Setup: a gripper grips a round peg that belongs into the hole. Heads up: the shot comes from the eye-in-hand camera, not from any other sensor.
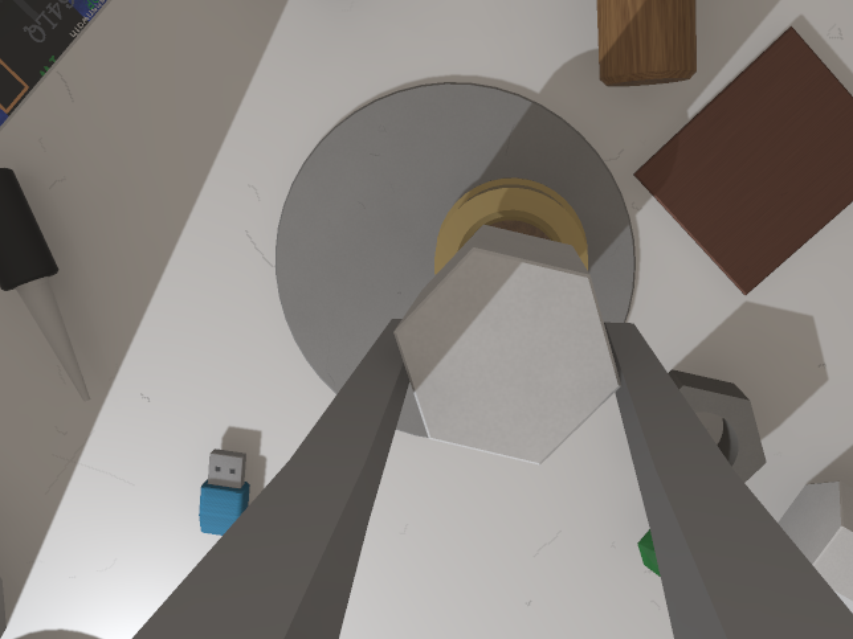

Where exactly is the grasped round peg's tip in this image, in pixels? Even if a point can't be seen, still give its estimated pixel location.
[510, 268]
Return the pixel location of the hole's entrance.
[511, 265]
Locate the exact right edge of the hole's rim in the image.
[559, 265]
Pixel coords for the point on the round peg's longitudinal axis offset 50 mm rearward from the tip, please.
[509, 298]
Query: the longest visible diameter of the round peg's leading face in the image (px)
85 px
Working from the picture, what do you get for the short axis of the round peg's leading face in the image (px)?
83 px
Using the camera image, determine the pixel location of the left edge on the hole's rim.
[462, 265]
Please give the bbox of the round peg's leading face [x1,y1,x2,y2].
[468, 226, 553, 310]
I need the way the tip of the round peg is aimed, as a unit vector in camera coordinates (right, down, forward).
[0.04, -0.20, 0.98]
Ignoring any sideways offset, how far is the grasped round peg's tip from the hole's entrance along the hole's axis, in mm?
Can't tell exactly when looking along the axis: about 0 to 21 mm. A side view would help.
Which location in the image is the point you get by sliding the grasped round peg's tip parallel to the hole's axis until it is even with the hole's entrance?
[511, 265]
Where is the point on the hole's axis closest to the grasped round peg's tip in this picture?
[510, 269]
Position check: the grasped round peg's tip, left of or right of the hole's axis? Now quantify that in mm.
0 mm
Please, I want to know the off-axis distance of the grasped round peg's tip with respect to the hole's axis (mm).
0 mm
